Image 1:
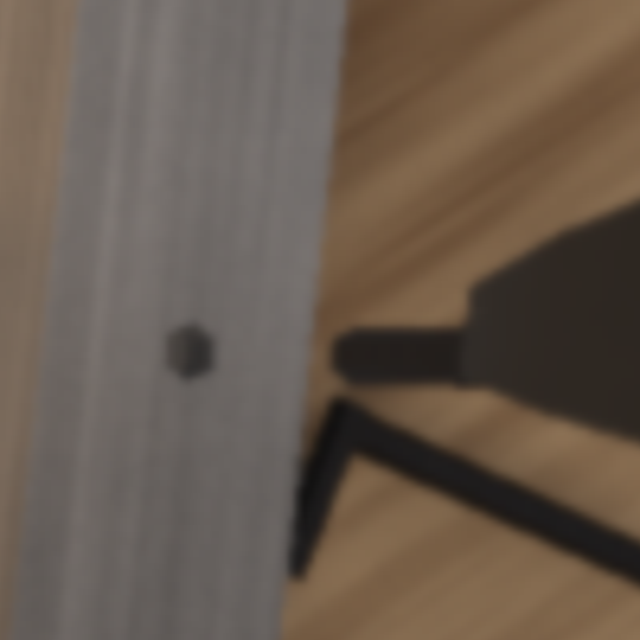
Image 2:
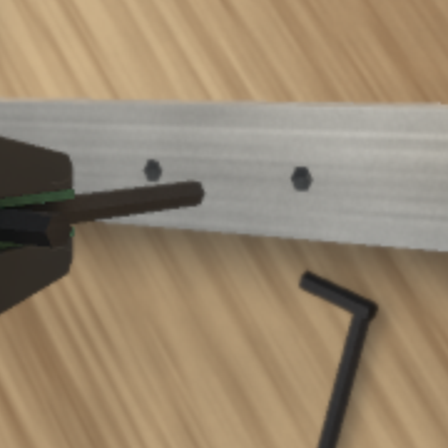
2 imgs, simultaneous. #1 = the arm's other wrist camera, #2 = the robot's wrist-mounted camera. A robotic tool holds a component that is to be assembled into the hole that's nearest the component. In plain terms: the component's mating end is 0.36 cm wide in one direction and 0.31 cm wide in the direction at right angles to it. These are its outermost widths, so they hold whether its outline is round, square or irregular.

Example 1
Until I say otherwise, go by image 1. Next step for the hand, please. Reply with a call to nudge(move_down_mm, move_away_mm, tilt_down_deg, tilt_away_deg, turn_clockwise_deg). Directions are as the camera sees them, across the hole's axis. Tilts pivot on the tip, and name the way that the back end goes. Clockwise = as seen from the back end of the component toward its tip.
nudge(-0.2, 0.0, 0, 0, 0)
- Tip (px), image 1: [351, 356]
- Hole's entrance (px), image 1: [190, 352]
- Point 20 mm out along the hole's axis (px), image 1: [326, 352]
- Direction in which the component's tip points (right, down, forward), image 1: [-0.25, 0.00, 0.97]
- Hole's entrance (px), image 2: [301, 179]
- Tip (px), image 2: [195, 192]
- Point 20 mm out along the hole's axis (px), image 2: [213, 190]
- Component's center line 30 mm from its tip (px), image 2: [13, 217]
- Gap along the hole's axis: 23 mm
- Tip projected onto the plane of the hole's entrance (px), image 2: [300, 179]
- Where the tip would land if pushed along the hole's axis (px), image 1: [189, 354]
